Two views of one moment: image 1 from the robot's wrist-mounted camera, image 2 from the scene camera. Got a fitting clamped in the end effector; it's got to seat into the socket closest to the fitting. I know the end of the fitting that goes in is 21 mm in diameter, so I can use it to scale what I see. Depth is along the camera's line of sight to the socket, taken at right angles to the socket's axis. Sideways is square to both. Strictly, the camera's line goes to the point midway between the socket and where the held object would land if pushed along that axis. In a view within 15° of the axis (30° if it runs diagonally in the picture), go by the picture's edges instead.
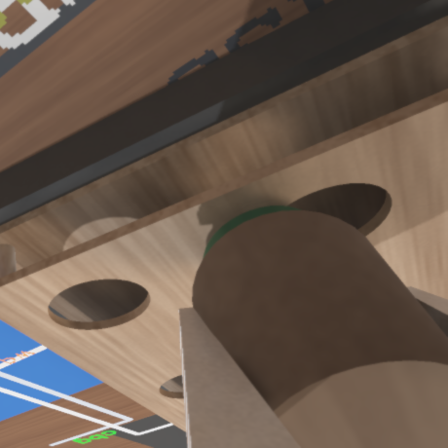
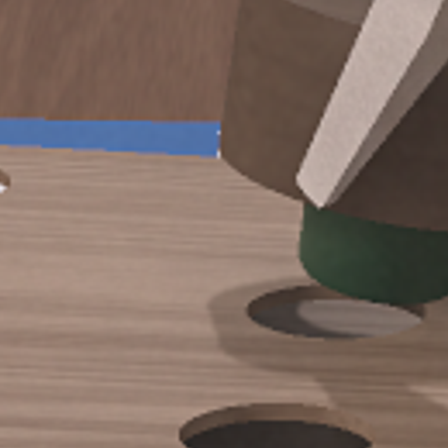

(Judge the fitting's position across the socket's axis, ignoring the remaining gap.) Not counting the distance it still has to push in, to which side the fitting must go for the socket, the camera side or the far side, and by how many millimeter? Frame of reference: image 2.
To the camera side, 11 mm.
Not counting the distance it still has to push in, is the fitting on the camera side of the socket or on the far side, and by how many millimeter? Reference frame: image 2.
On the far side, 11 mm.
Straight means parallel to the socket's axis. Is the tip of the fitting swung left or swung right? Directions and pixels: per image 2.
It's swung left.
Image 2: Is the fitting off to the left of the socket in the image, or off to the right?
It's off to the right.
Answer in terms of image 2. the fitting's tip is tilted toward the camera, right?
no
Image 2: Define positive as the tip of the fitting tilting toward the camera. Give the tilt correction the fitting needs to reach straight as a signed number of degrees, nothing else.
8
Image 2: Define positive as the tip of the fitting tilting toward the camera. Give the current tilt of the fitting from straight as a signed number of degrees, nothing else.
-8
